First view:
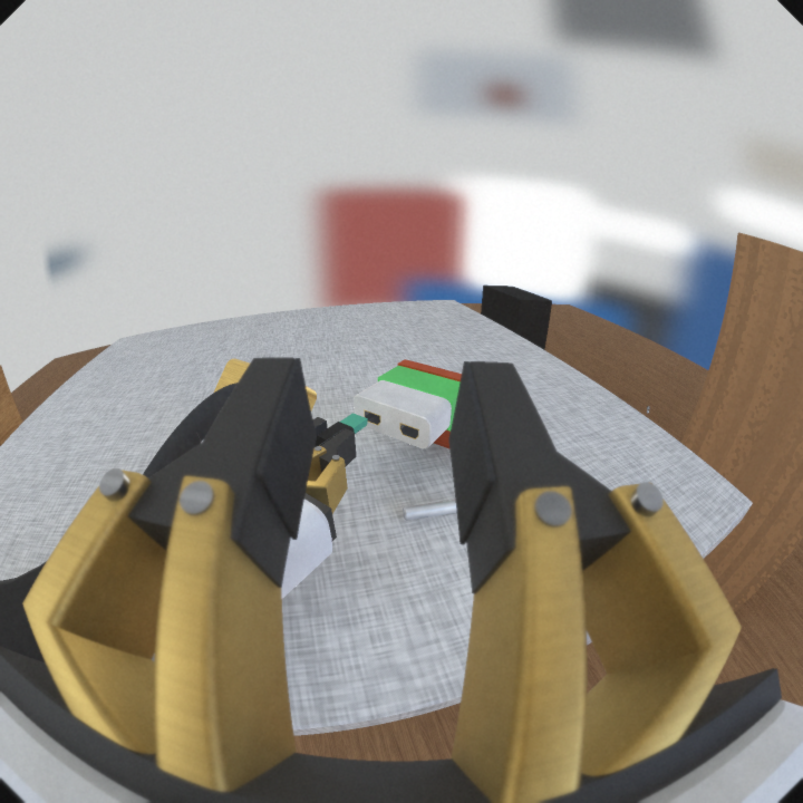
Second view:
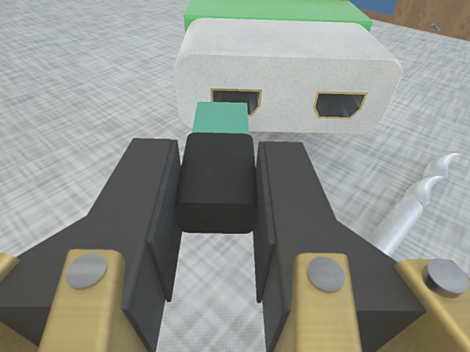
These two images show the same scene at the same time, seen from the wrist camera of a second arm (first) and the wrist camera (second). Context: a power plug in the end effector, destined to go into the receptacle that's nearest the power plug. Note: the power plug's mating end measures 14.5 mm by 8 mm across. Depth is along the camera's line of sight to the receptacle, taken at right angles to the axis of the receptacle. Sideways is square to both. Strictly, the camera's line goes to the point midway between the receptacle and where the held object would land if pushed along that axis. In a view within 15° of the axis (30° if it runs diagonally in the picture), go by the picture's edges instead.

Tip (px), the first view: [360, 420]
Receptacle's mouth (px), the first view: [372, 418]
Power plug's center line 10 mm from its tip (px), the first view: [352, 425]
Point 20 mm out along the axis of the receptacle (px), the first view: [356, 429]
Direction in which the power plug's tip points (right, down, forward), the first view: [0.55, -0.40, 0.74]
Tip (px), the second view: [222, 113]
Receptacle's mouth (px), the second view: [235, 103]
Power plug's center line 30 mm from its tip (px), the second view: [218, 184]
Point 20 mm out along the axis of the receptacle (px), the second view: [236, 139]
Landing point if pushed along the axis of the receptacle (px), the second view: [223, 98]
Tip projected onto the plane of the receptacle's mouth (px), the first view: [368, 414]
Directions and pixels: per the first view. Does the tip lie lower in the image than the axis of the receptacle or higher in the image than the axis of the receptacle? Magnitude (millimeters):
Higher, 4.1 mm
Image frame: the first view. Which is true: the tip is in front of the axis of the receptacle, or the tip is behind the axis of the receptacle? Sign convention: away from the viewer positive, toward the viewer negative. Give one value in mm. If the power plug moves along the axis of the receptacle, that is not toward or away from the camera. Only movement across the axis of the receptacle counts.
+1.8
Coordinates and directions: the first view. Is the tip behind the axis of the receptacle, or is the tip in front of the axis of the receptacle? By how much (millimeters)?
Behind, 1.8 mm
